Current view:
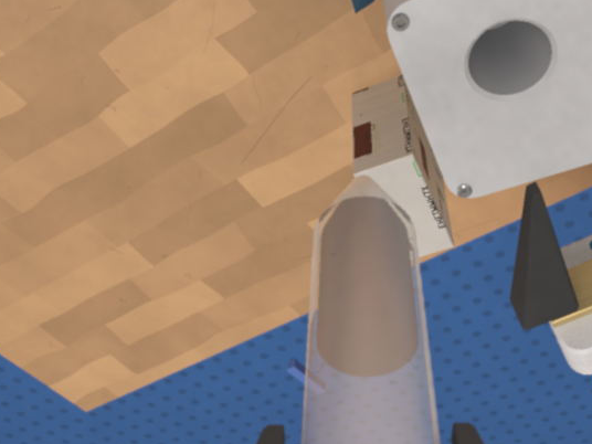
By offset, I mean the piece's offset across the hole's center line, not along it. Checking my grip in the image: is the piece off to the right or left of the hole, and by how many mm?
Left, 50.2 mm
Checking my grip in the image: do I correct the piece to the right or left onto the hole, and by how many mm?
Right, 50.2 mm
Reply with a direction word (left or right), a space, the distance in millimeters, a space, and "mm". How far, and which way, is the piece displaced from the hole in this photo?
left 50.2 mm
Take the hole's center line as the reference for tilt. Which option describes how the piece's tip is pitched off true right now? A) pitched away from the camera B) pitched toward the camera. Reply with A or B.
A
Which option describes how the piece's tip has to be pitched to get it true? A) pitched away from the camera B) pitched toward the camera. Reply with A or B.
B
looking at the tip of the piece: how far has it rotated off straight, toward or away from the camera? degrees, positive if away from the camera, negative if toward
+3°
